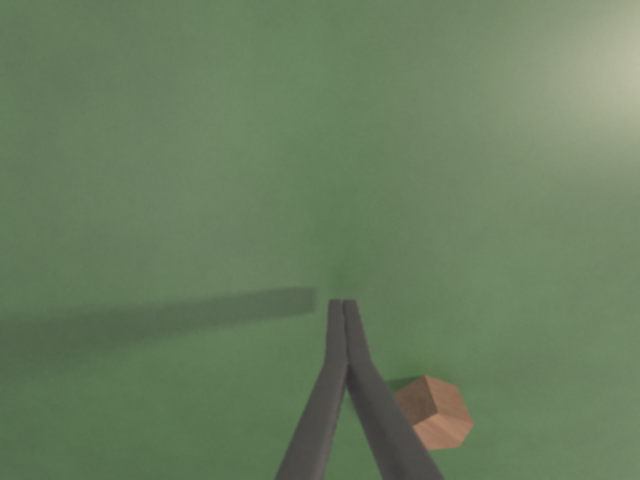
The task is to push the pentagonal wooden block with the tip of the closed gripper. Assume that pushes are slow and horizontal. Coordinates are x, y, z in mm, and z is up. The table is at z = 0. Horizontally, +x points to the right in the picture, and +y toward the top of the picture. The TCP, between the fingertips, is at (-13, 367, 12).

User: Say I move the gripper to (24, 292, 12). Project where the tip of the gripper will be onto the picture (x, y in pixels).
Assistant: (404, 420)

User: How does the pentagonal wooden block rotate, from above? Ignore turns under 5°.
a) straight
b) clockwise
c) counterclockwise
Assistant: c

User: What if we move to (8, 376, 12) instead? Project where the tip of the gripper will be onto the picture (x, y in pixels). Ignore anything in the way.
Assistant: (393, 296)
